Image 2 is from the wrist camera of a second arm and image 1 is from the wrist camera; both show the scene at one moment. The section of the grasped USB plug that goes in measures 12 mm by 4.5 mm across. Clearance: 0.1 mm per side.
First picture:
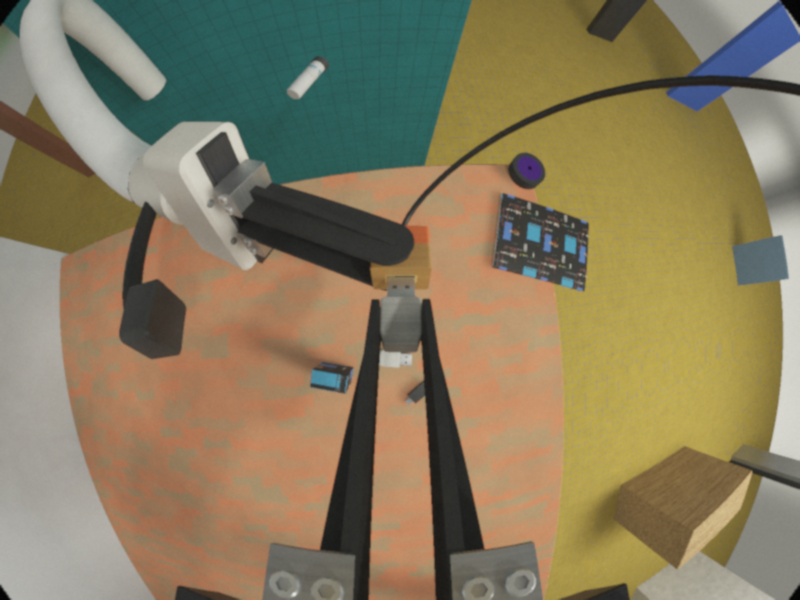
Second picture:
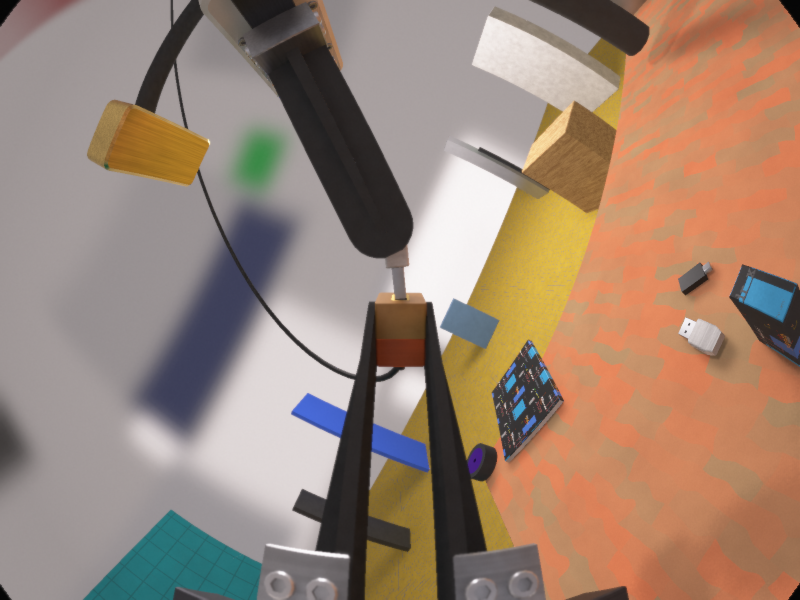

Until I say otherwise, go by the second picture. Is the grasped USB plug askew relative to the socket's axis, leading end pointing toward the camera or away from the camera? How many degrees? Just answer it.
0°

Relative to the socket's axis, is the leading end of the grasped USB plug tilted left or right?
right

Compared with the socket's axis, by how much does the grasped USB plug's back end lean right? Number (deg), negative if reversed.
-6

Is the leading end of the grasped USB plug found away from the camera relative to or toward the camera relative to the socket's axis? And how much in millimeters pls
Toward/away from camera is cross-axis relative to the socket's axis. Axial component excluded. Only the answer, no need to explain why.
0.0 mm

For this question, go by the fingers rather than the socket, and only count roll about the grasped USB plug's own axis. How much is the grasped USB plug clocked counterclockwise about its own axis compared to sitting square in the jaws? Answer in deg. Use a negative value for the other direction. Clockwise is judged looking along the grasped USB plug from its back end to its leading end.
0
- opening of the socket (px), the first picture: (401, 279)
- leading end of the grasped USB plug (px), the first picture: (401, 279)
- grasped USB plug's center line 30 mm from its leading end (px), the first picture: (400, 340)
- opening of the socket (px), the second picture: (400, 297)
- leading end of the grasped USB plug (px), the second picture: (400, 296)
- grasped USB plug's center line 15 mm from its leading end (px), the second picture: (396, 258)
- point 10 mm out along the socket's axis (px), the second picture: (400, 271)
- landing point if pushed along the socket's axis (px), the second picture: (400, 297)
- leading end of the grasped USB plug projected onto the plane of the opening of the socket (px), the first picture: (401, 279)
